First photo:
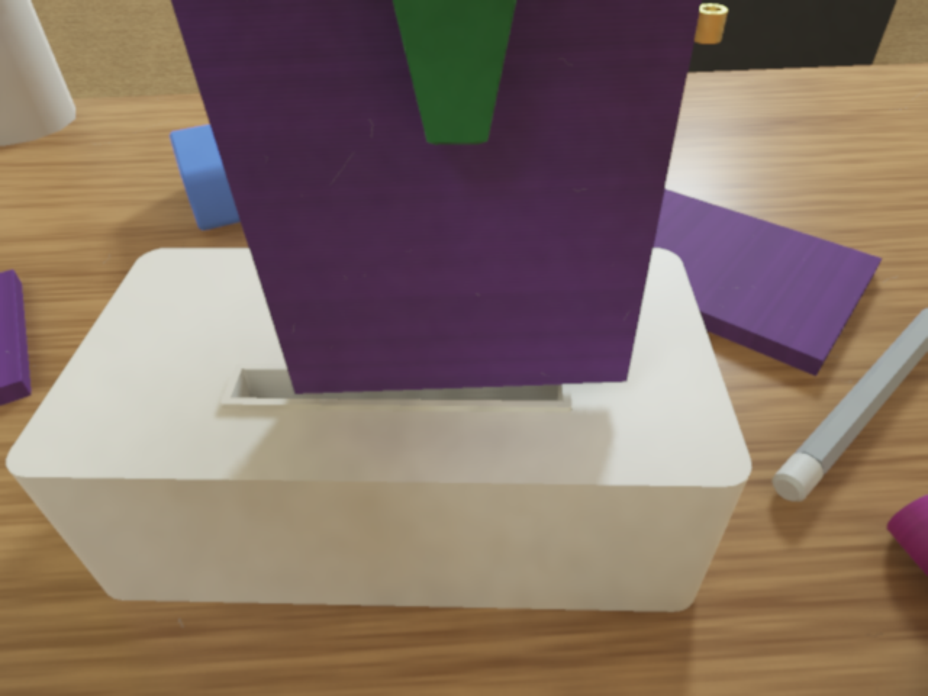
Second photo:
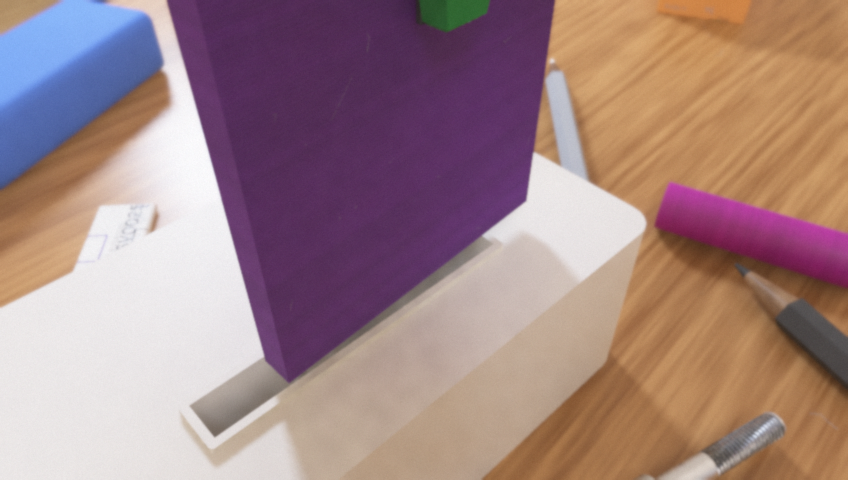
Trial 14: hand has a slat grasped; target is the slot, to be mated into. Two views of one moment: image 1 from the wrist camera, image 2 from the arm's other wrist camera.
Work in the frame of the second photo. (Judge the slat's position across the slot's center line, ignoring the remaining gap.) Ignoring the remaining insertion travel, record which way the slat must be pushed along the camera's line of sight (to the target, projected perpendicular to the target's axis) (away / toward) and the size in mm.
Toward, 7 mm
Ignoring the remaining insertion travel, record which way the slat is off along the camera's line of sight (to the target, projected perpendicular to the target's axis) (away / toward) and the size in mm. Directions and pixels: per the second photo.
Away, 7 mm
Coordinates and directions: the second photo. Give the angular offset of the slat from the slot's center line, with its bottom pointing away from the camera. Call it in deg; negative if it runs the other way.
1
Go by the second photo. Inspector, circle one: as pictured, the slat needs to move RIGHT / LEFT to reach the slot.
Left
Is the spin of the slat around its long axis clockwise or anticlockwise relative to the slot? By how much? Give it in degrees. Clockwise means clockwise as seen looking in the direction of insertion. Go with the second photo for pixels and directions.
Anticlockwise, 3 degrees
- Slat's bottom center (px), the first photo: (460, 376)
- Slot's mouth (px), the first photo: (397, 384)
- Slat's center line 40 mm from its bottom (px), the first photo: (448, 176)
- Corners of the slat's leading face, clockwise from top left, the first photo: (300, 370), (620, 359), (627, 383), (295, 395)
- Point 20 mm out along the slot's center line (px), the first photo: (386, 298)
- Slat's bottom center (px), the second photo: (410, 272)
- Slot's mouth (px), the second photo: (358, 315)
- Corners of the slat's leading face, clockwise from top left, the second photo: (265, 361), (503, 188), (526, 202), (289, 384)
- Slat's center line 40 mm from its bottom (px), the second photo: (407, 70)
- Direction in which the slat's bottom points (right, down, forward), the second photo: [0.00, 0.71, 0.70]
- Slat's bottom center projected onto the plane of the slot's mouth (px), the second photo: (411, 283)
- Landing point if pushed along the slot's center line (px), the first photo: (460, 387)
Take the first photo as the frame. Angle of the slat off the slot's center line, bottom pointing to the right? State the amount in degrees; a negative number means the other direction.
1
